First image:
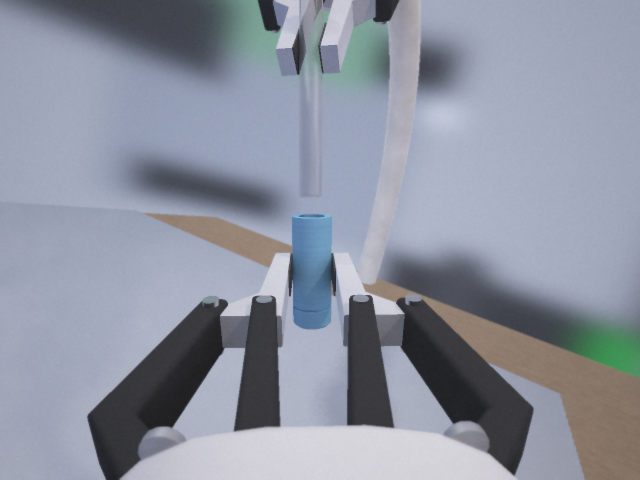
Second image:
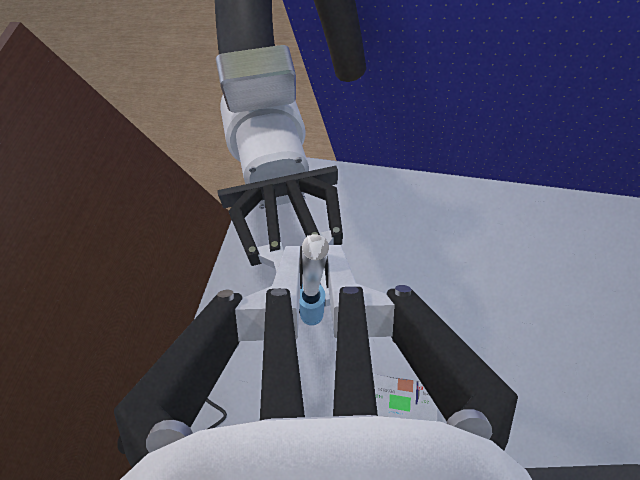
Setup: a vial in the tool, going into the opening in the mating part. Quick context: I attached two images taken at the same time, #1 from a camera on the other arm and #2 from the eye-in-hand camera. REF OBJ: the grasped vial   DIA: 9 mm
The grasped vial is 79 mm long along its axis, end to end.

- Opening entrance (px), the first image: [311, 216]
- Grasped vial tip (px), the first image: [310, 197]
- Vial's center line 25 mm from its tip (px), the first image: [310, 132]
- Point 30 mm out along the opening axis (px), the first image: [311, 138]
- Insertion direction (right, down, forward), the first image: [0.00, 0.98, 0.19]
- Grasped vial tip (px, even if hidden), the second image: [311, 288]
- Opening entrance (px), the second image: [311, 294]
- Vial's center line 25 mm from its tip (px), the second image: [312, 279]
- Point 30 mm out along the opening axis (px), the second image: [310, 277]
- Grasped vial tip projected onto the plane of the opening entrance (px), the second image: [311, 292]
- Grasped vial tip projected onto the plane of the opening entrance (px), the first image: [310, 216]
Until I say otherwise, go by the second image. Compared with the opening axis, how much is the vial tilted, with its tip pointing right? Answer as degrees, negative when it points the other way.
-1.4
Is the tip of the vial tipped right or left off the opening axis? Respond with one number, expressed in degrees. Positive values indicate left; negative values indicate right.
1.4
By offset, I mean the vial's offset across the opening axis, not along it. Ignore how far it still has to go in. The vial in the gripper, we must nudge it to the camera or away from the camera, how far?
To the camera, 2 mm.
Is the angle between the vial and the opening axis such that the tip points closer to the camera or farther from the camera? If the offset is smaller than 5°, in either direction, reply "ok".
Farther
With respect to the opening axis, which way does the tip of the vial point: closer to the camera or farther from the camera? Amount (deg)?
8.0° farther
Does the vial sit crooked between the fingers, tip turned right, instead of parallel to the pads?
No
